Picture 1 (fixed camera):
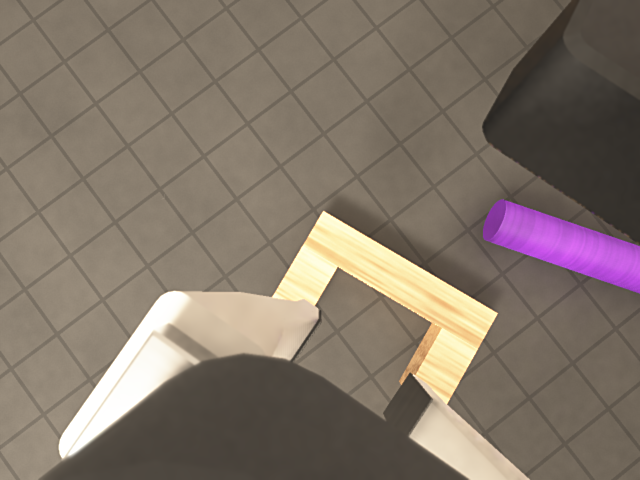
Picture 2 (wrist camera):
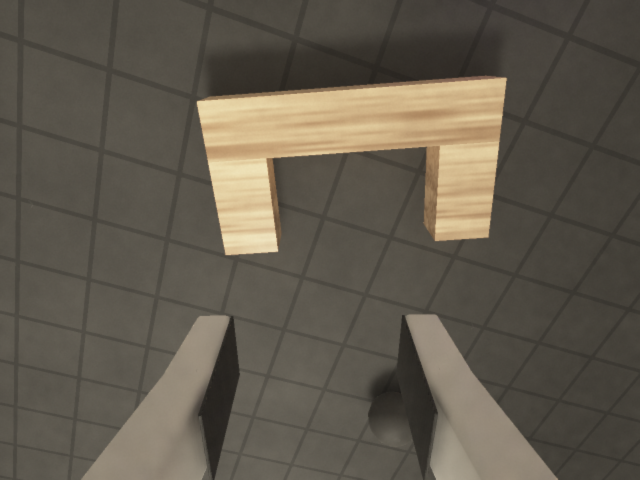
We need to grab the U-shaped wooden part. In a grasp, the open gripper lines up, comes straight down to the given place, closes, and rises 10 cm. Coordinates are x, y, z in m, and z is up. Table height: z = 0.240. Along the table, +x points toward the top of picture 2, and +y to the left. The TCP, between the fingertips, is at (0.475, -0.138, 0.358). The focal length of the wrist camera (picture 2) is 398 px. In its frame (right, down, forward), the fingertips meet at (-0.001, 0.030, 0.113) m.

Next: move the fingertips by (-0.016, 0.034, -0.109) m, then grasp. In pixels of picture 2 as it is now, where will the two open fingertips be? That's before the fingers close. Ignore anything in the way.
(213, 238) and (297, 238)

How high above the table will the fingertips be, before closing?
0.009 m

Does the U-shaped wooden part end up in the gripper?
Yes
